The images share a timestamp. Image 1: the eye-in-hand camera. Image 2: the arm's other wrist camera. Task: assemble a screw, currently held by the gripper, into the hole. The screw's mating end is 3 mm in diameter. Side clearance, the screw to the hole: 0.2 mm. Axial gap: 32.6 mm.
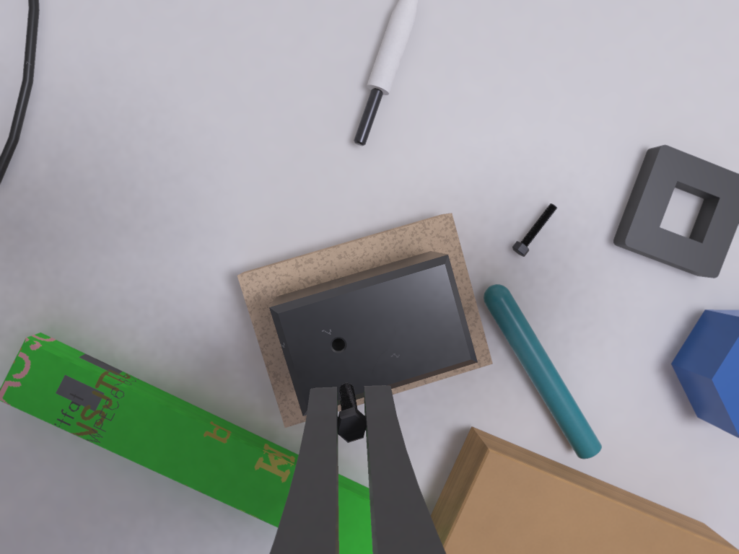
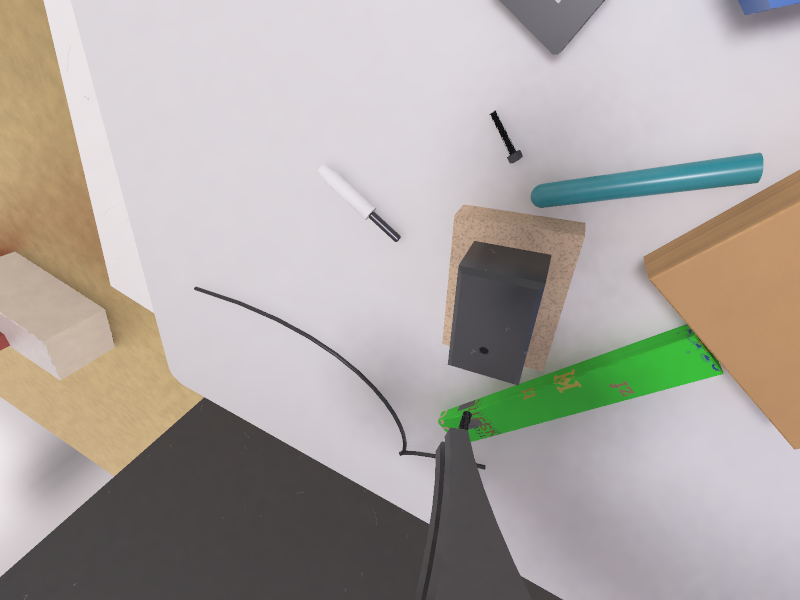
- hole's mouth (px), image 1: (338, 345)
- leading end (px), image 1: (346, 389)
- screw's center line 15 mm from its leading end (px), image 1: (350, 418)
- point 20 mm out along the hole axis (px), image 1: (341, 363)
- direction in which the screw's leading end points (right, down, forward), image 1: [-0.08, -0.12, 0.99]
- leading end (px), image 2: (467, 413)
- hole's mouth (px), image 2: (483, 351)
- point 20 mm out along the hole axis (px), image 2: (470, 385)
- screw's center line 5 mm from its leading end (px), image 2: (464, 425)
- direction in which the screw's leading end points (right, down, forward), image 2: [0.35, -0.53, 0.77]
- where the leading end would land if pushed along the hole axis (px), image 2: (489, 352)
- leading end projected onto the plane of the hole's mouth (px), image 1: (341, 352)

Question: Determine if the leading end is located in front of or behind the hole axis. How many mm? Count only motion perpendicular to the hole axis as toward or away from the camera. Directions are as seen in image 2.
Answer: in front, 0.4 mm
